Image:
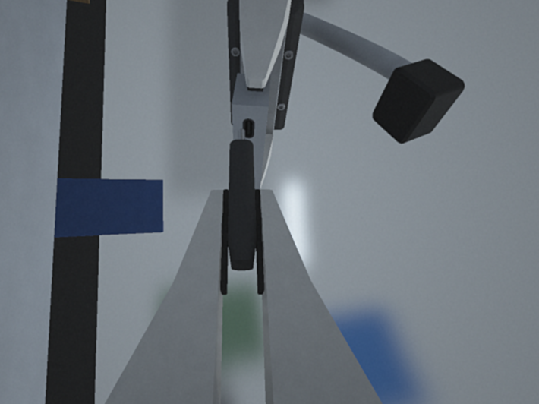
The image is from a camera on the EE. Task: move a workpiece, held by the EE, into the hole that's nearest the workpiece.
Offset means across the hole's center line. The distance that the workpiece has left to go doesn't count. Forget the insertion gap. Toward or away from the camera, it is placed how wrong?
Too much toward the camera

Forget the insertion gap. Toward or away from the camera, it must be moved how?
Away from the camera

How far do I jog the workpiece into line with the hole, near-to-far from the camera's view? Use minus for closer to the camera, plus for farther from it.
+3.0 mm

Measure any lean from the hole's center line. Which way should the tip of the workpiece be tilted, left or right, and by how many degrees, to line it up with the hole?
Right, 6.3 degrees

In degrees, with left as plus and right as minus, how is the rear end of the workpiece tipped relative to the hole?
-6.3°

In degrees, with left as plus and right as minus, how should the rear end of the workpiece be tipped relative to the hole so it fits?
+6.3°

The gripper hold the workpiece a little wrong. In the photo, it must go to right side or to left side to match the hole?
Right side

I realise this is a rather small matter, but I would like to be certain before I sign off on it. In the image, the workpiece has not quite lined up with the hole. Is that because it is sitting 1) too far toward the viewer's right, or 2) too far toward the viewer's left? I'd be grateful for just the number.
2

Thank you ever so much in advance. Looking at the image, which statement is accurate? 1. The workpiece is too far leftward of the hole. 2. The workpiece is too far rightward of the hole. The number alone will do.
1
